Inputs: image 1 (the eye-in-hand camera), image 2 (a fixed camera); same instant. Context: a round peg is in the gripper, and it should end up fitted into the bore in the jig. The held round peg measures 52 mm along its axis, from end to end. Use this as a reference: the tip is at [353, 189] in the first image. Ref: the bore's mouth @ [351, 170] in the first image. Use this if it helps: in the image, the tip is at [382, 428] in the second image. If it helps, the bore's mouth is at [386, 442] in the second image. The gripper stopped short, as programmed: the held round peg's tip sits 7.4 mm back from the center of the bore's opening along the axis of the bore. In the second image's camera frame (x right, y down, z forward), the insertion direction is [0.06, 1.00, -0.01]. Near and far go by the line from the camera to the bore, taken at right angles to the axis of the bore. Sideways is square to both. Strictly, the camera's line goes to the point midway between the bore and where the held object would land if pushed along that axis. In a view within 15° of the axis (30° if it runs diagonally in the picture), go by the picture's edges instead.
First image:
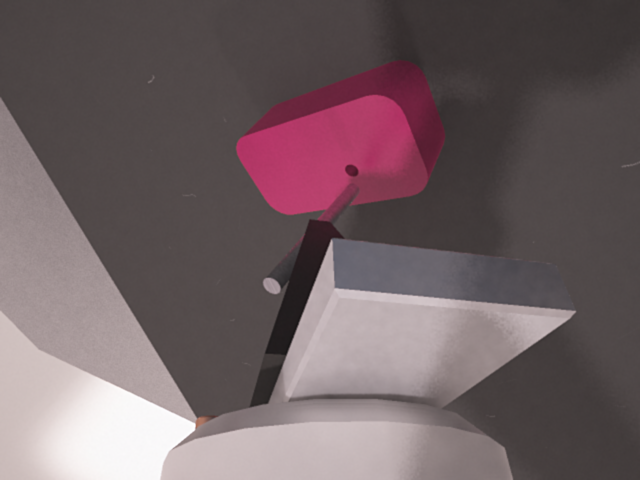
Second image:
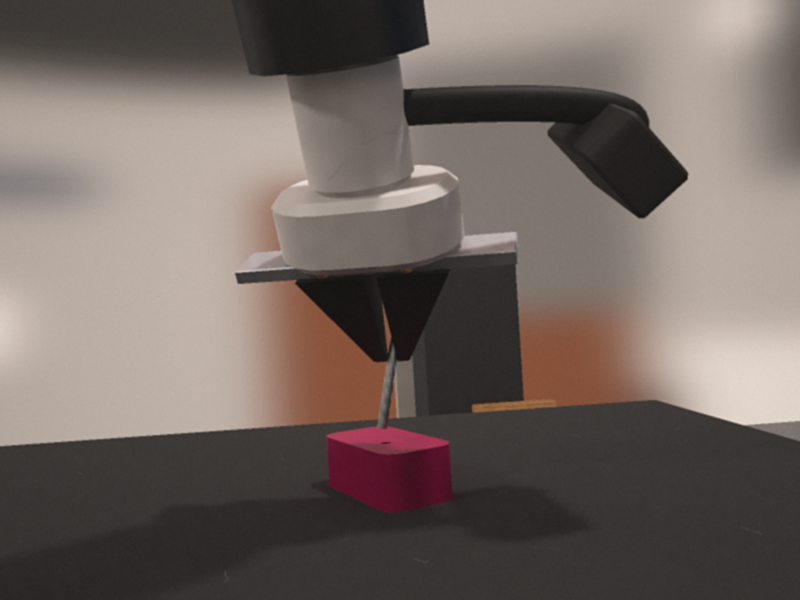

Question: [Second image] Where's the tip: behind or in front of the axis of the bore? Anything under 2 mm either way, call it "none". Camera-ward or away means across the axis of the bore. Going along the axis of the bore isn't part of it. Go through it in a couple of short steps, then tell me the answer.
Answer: The second image: tip at [382, 428], bore at [386, 442]
The first image: tip at [353, 189], bore at [351, 170]
Let g be the gap along the axis, d the offset away from the second image's camera, and s the offset to the right in the second image
s ≈ -1.4 mm
In the second image it looks 6.6 mm out along the axis: 0.98 g + 0.19 d = 6.6
In the first image it looks 3.7 mm across the axis (right is positive): -0.92 d - 0.4 s = 3.7
Solving: g = 7.4 mm, d = -3.4 mm
Final answer: In front
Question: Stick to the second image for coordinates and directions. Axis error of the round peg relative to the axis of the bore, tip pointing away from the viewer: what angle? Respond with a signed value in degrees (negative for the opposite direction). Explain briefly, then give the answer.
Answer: If it were straight, the round peg would be seen about 80° from end-on
It's seen about 81° from end-on
Its back end leans 81 - 80 = 1° away from the viewer, so its tip points toward the viewer
Final answer: -1
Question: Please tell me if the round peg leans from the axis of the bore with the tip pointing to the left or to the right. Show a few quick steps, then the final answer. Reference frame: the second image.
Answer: Tip at [382, 428]
30 mm back along its center line: [391, 361]
If it were straight, that would be at [378, 361]
The difference has a component of 13.5 px to the right
At about 2.22 px/mm, that's 13.5 / 2.22 = 6.1 mm
Its back end leans asin(6.1 / 30) = 12° that way, so its tip points to the left
Final answer: Left
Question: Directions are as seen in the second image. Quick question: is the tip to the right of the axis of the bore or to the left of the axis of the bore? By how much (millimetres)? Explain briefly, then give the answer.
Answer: Tip at [382, 428], bore at [386, 442]
Gap along the axis ≈ 7.4 mm
Pushed straight in, it lands at [383, 444]
Its miss has a component of 3.1 px to the left
Scale that way ≈ 2.22 px/mm
Offset = 3.1 / 2.22 = 1.4 mm
Final answer: 1.4 mm left
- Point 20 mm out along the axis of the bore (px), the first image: [328, 208]
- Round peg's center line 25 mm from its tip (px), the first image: [321, 227]
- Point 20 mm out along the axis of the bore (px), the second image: [383, 398]
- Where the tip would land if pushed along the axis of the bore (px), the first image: [361, 176]
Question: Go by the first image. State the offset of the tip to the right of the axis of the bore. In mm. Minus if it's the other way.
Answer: 3.7
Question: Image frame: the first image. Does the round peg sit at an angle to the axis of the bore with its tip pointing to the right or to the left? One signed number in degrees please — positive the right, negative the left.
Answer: 5
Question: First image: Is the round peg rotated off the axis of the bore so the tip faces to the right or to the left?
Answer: Right
